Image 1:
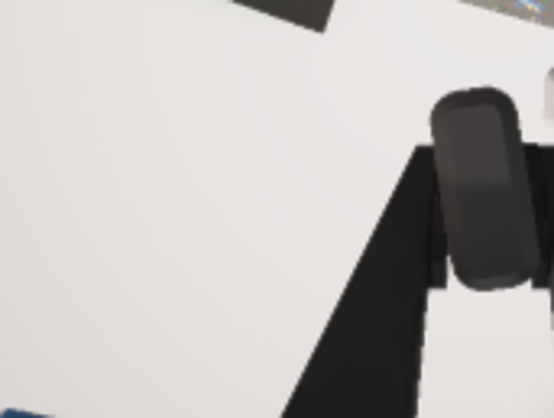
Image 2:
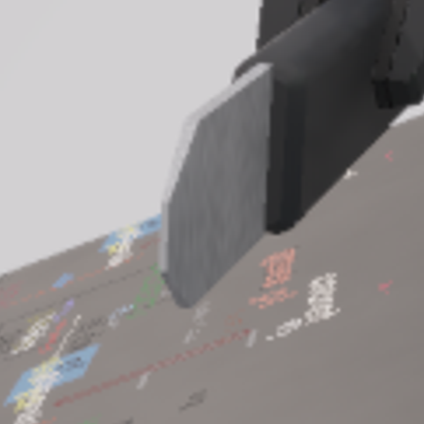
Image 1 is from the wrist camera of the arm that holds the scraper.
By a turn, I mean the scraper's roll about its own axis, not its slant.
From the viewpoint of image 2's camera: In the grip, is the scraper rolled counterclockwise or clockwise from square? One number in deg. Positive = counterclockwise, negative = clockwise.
-8
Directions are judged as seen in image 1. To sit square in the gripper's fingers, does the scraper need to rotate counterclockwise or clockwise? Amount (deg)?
Clockwise, 8°
